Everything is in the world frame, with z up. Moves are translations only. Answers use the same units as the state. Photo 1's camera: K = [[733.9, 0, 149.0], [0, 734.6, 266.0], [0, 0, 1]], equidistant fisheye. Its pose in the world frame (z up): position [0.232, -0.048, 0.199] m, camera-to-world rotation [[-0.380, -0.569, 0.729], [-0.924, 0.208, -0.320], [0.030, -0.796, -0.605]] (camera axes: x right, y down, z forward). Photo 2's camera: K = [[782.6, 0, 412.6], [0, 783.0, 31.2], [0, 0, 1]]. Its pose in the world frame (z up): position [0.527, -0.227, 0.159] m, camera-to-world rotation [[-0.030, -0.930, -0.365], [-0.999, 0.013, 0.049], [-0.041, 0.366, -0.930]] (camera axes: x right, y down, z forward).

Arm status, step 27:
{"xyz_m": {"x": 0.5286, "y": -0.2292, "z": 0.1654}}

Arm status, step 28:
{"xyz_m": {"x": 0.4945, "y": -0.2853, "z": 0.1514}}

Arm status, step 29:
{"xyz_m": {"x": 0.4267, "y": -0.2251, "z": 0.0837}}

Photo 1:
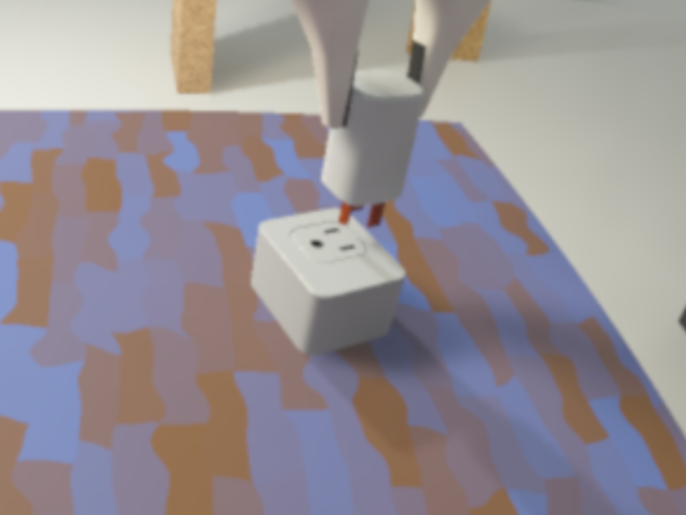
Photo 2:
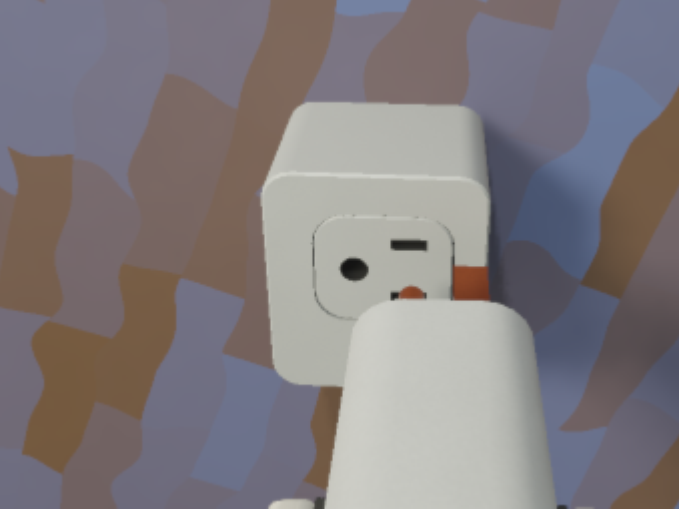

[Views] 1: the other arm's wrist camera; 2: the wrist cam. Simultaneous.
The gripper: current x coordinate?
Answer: 0.4267
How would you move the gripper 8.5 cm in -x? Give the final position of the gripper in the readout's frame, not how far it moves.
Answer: {"x": 0.3417, "y": -0.2251, "z": 0.0837}
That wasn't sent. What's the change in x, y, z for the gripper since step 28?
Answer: {"x": -0.0678, "y": 0.0602, "z": -0.0677}
